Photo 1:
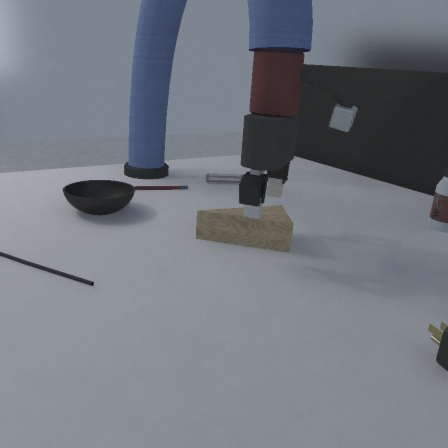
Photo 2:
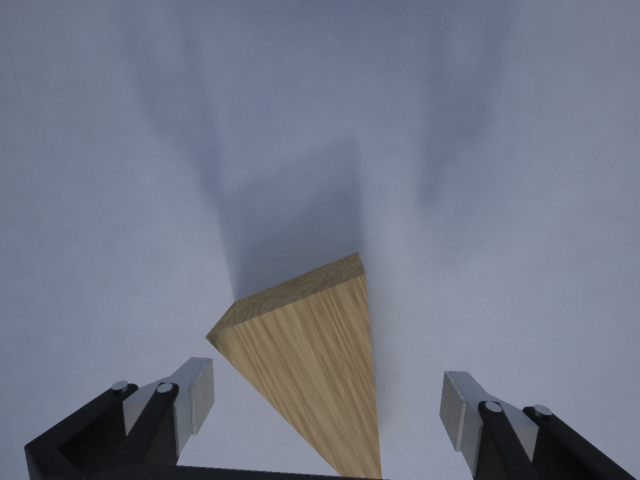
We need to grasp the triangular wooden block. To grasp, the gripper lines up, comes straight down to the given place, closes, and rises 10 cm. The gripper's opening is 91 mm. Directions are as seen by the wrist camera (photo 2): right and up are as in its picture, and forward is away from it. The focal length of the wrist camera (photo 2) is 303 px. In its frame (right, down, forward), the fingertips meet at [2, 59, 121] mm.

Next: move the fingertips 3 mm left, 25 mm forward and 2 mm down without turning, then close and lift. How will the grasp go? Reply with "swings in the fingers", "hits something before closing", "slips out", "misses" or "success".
success

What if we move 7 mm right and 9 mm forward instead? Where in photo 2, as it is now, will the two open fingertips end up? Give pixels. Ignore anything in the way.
[238, 370] and [450, 381]

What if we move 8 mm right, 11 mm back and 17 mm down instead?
[224, 441] and [475, 457]
